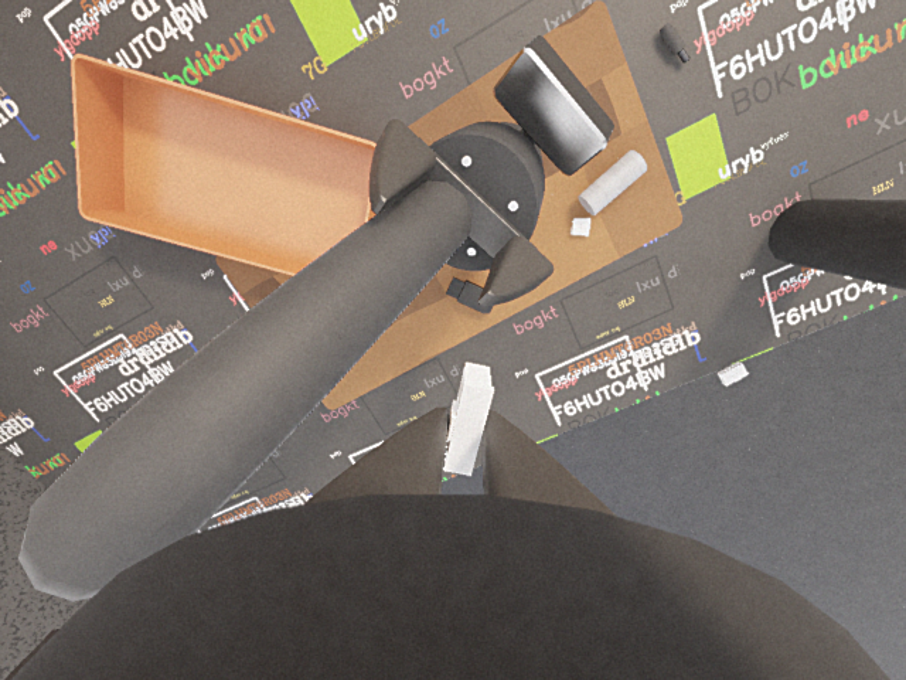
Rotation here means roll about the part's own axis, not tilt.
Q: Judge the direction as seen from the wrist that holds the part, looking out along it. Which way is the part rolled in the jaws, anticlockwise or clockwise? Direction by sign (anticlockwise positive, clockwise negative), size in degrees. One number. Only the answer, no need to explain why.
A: -9

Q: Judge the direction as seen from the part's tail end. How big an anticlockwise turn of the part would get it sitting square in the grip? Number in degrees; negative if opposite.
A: 9
